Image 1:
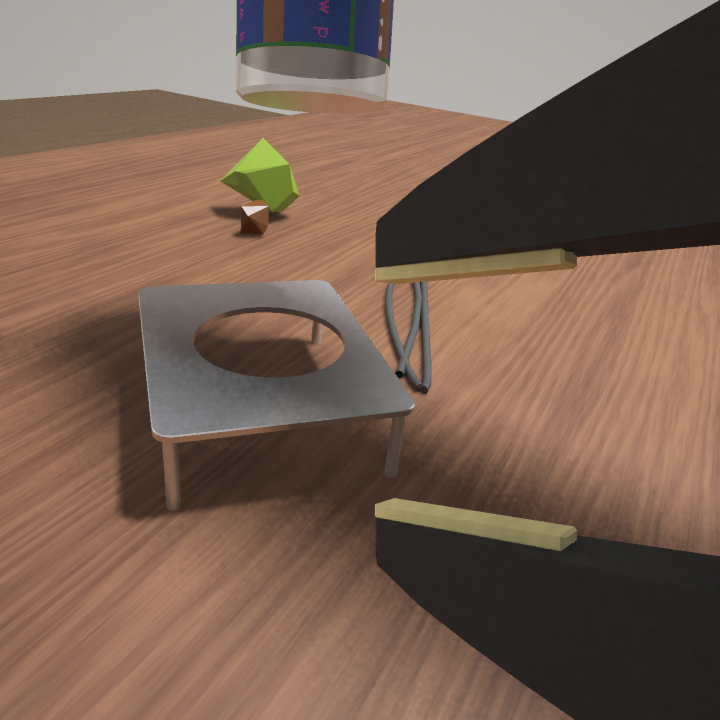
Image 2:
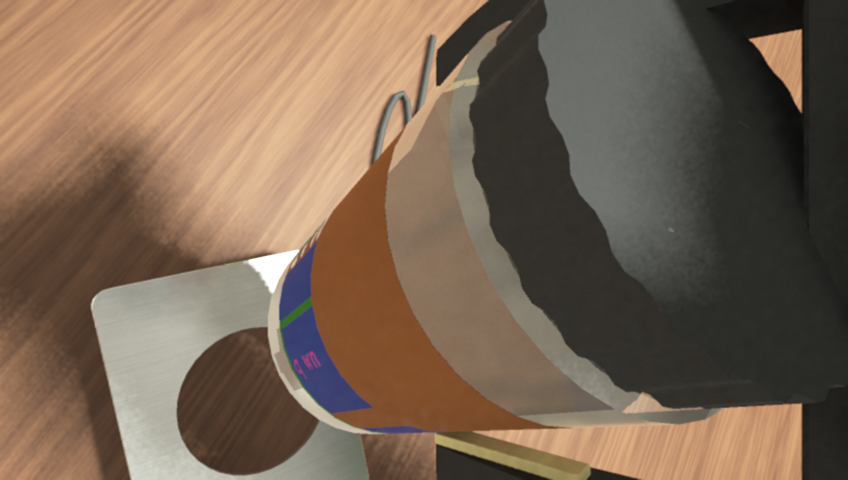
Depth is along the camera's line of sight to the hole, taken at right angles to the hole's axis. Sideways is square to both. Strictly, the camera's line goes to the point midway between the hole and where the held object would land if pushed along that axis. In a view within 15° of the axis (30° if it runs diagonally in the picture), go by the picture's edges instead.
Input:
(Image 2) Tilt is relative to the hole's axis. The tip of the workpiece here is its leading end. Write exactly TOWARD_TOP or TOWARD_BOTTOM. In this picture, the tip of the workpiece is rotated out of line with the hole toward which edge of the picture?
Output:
TOWARD_BOTTOM
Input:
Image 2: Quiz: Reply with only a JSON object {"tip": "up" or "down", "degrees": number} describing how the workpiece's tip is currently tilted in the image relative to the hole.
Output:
{"tip": "down", "degrees": 13}
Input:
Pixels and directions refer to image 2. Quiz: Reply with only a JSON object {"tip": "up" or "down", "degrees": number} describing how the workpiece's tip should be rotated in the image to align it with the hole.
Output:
{"tip": "up", "degrees": 13}
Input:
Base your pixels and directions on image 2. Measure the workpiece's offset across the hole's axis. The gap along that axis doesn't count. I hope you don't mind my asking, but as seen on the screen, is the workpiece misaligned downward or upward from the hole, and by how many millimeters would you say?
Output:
Upward, 40.1 mm
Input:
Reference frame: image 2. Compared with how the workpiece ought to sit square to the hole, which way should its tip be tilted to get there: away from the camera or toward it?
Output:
Toward it
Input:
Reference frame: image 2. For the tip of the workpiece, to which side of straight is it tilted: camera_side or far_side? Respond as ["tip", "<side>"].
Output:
["tip", "far_side"]
